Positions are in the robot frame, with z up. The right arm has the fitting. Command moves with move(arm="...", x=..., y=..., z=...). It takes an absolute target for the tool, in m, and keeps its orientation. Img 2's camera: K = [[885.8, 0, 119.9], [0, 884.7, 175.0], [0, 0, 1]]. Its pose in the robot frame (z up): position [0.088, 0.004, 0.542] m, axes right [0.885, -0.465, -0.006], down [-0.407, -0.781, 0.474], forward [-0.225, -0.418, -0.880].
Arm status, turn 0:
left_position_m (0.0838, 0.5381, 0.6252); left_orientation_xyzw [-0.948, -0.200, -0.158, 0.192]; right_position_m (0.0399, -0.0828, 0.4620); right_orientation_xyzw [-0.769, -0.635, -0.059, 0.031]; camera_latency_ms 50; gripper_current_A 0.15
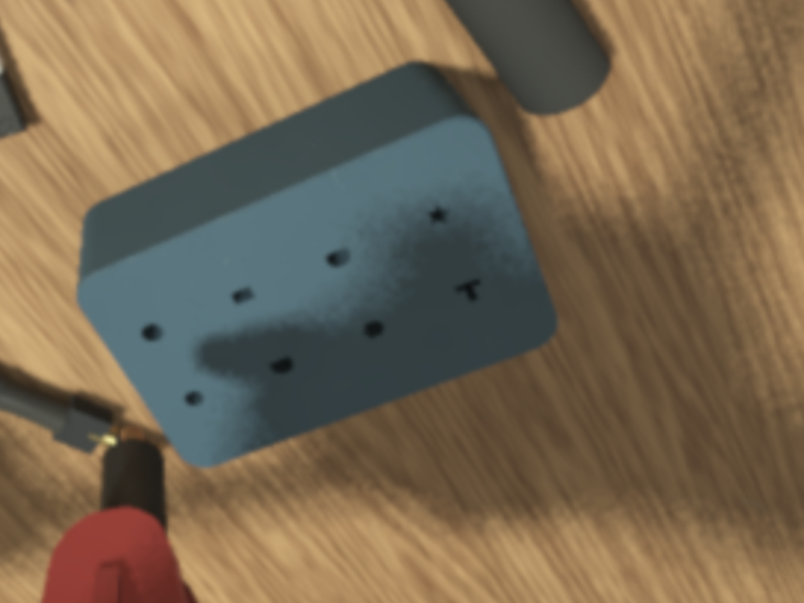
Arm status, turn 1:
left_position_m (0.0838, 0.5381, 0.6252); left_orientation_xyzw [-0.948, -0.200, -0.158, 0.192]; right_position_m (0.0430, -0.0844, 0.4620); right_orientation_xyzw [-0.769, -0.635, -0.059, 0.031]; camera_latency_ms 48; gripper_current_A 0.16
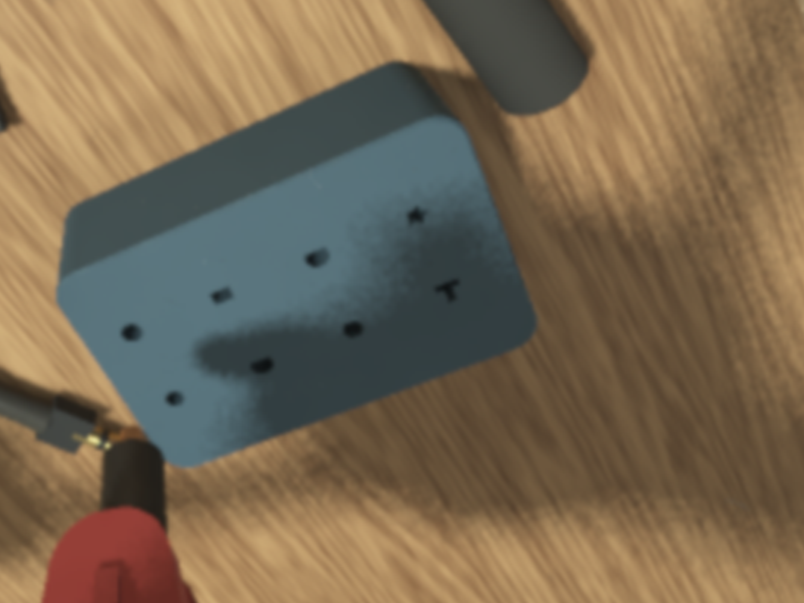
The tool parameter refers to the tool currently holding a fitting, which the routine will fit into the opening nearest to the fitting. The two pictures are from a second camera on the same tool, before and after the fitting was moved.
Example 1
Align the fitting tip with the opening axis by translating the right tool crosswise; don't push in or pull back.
move(arm="right", x=0.0435, y=-0.0836, z=0.4620)
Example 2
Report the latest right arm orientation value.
[-0.769, -0.635, -0.059, 0.031]
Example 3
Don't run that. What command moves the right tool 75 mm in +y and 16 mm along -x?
move(arm="right", x=0.0270, y=-0.0094, z=0.4620)
